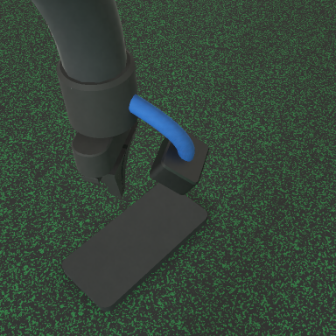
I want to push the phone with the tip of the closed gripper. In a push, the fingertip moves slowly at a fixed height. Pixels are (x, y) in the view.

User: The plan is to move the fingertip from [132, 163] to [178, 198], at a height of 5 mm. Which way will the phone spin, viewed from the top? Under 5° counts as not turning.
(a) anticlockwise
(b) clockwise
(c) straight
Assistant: b
